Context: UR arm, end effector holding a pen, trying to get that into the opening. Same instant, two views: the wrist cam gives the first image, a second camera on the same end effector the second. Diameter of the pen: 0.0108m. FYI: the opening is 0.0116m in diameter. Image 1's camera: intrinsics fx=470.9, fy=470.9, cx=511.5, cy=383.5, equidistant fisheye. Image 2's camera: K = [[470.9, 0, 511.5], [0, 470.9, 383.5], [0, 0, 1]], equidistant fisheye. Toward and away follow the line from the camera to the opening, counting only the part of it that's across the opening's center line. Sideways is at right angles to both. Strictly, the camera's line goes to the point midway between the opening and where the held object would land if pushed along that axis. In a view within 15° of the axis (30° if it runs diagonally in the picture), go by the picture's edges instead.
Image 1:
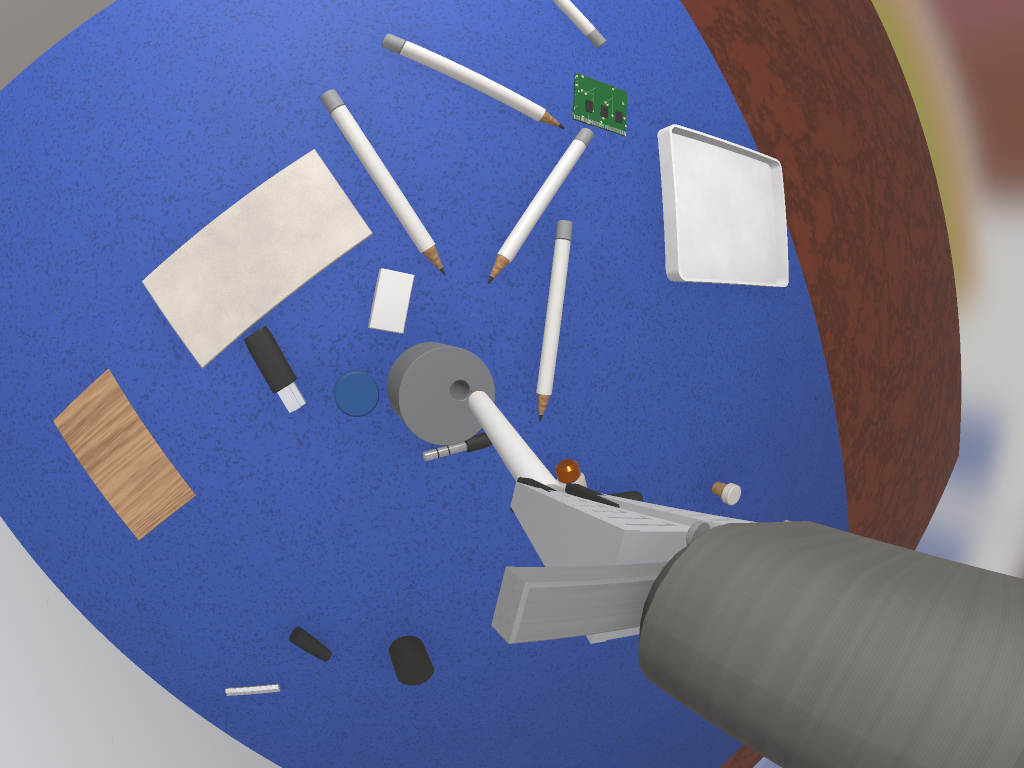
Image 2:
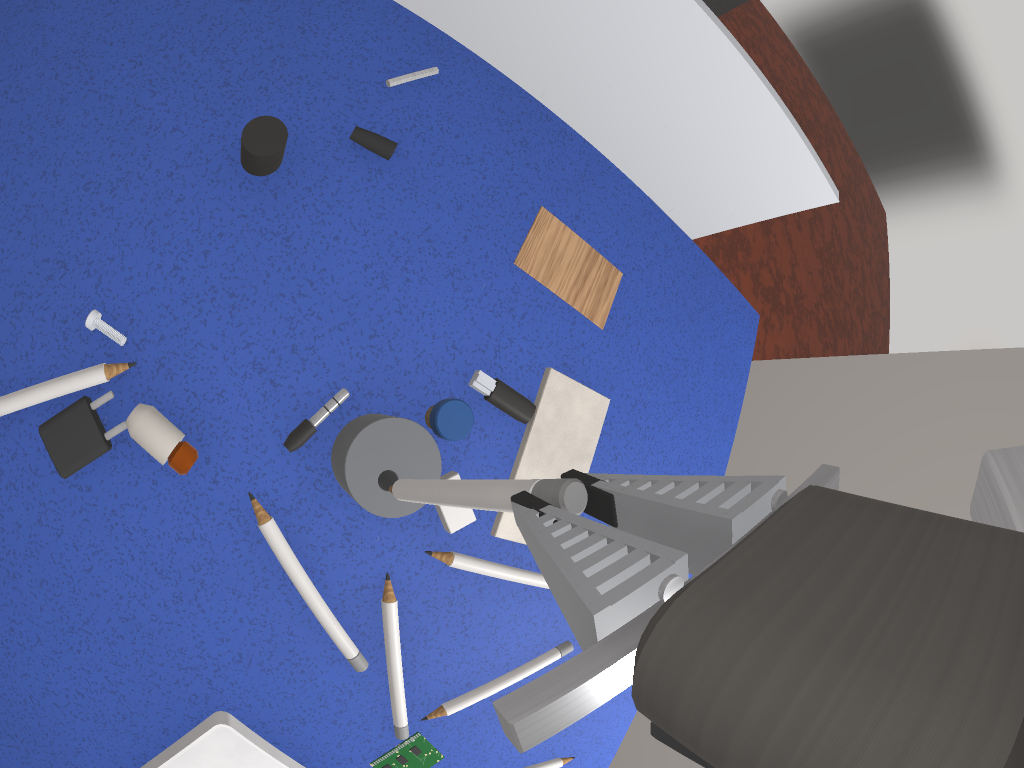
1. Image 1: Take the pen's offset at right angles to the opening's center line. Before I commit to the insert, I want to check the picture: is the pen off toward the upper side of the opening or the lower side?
It's off toward the upper side in the picture.
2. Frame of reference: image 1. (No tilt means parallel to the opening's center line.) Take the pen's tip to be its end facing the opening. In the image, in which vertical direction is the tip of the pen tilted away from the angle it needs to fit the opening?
Up
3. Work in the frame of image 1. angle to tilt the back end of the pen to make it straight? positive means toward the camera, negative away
-5°
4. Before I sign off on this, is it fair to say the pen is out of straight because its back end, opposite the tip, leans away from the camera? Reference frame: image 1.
No
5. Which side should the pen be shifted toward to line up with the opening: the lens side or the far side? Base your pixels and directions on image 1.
the lens side
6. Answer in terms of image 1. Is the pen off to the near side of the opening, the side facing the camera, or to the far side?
far
